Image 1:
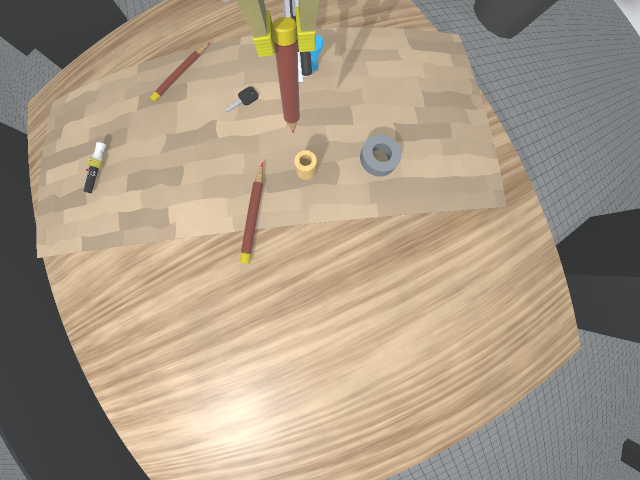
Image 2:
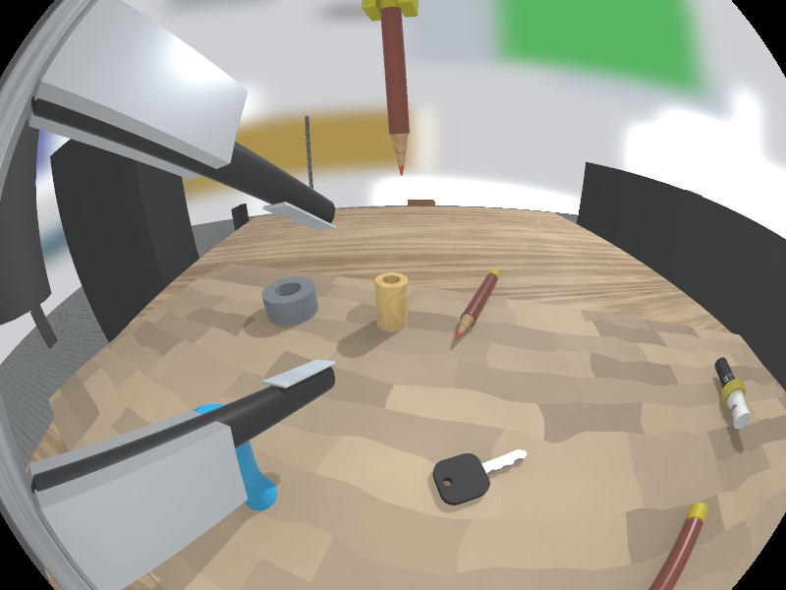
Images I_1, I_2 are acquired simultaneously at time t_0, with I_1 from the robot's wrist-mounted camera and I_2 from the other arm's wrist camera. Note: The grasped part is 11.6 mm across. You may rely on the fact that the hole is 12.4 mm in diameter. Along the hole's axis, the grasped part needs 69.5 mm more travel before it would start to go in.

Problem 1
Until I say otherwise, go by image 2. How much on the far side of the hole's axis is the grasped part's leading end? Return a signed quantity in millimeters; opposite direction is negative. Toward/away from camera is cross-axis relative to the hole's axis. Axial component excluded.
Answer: -3
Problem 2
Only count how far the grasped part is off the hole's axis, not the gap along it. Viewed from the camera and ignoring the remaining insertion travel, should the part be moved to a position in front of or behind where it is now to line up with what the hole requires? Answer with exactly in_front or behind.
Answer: behind
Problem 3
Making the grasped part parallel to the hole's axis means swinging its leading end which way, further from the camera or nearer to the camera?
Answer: nearer
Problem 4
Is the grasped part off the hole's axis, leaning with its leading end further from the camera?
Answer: yes
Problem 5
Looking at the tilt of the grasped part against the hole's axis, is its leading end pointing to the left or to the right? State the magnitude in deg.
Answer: 3 deg right
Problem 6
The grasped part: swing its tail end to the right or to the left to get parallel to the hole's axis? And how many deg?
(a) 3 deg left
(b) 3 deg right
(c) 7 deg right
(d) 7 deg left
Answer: b
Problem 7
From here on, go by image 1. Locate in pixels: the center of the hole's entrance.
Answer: (305, 160)
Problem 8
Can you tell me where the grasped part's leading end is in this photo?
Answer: (293, 132)
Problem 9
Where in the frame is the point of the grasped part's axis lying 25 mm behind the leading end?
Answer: (291, 116)
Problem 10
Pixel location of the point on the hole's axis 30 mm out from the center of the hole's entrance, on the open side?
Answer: (304, 149)
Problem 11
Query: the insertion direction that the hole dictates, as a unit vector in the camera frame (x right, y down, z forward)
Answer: [-0.03, 0.05, 1.00]
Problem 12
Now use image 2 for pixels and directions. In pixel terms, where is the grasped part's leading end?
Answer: (401, 175)
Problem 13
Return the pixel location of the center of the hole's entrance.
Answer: (391, 279)
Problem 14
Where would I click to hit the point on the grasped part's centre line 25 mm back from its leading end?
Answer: (399, 133)
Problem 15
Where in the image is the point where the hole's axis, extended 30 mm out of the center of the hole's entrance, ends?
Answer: (390, 237)
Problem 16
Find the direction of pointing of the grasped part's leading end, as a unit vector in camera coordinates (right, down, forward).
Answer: [0.06, 0.84, 0.54]
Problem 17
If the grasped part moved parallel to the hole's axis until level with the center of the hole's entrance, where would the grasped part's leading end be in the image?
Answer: (401, 281)
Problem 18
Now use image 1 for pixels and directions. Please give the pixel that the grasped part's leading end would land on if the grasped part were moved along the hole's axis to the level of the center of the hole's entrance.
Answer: (298, 160)
